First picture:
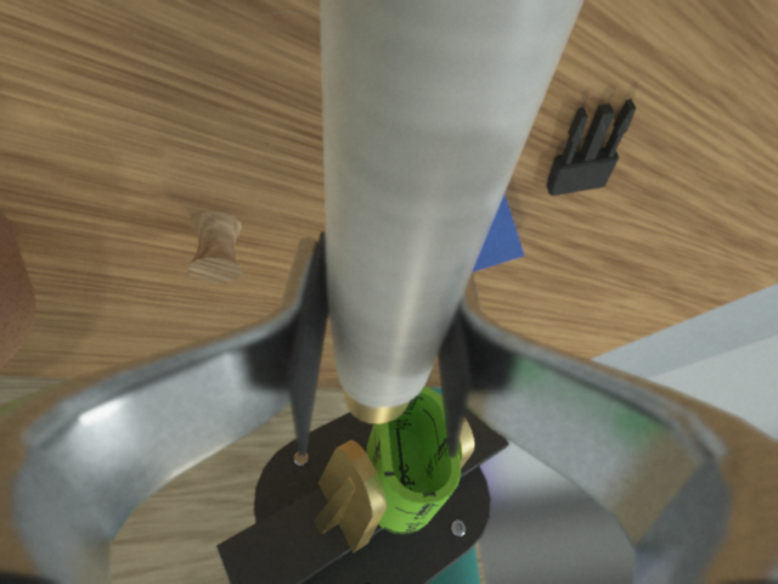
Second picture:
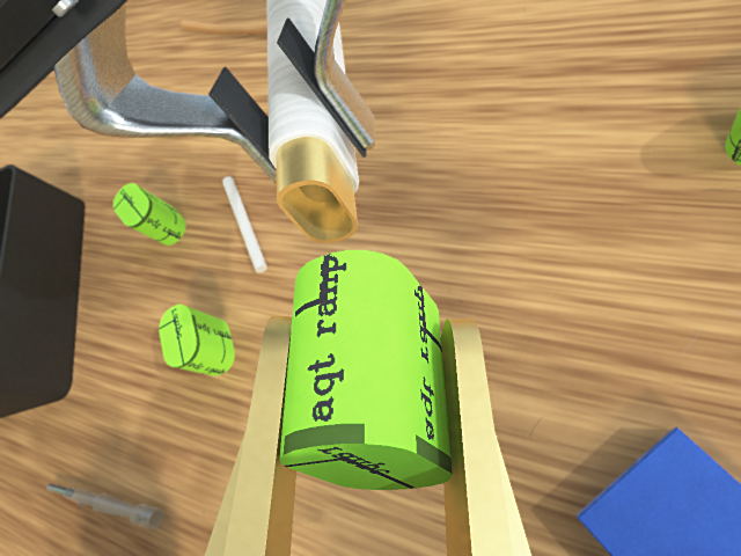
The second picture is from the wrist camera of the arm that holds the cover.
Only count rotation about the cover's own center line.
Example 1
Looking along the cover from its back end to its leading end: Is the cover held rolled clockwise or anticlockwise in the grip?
Anticlockwise

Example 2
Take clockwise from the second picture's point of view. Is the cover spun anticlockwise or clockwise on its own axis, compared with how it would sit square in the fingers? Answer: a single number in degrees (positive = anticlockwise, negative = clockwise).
27.2

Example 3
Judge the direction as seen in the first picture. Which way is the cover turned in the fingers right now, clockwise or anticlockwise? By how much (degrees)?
Clockwise, 27.2°

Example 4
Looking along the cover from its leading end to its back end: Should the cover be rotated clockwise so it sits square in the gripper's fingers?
No
